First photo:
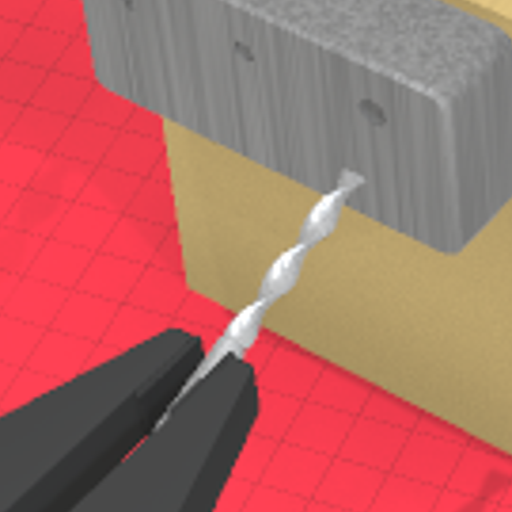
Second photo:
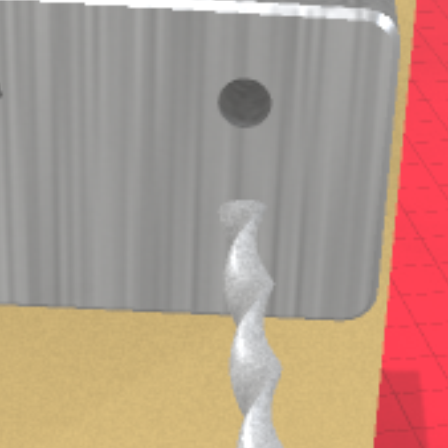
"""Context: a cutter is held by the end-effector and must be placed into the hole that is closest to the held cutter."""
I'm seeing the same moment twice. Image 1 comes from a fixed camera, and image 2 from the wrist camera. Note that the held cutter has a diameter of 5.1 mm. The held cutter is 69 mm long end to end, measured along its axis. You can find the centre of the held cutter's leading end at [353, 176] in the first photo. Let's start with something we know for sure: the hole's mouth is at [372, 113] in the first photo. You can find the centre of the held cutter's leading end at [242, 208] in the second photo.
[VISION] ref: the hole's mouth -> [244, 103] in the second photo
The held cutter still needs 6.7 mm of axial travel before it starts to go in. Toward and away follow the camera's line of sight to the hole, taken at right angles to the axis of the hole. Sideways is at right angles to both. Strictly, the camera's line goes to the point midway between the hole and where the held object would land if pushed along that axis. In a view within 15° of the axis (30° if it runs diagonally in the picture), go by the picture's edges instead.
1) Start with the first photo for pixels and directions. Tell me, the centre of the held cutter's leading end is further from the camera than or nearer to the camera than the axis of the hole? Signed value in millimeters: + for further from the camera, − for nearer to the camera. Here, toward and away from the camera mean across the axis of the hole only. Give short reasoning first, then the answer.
The first photo: leading end at [353, 176], hole at [372, 113]
The second photo: leading end at [242, 208], hole at [244, 103]
Let g be the gap along the axis, d the offset away from the first photo's camera, and s the offset downward in the first photo
s ≈ 5.4 mm
In the first photo it looks 9.6 mm out along the axis: 0.83 g + 0.55 d = 9.6
In the second photo it looks 0.4 mm across the axis (right is positive): -0.56 d + 0.83 s = 0.4
Solving: g = 6.7 mm, d = 7.3 mm
Answer: 7.3
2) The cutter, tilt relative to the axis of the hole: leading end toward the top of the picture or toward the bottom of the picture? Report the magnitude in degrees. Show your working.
Leading end at [353, 176]
30 mm back along its center line: [259, 308]
If it were straight, that would be at [243, 283]
The difference has a component of 28.8 px toward the bottom of the picture
At about 6.08 px/mm, that's 28.8 / 6.08 = 4.7 mm
Its back end leans asin(4.7 / 30) = 9° that way, so its leading end points toward the top of the picture
Answer: up, 9°
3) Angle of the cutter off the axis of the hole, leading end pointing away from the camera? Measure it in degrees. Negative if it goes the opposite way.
-5
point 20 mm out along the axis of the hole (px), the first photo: [299, 183]
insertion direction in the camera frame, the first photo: [0.62, -0.60, 0.50]
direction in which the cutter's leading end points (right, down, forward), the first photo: [0.53, -0.74, 0.41]
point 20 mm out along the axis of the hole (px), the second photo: [240, 189]
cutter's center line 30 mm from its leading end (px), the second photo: [258, 403]
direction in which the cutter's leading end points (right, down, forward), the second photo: [-0.11, -0.65, 0.75]
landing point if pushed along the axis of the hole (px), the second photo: [244, 179]
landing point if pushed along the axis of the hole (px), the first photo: [377, 153]
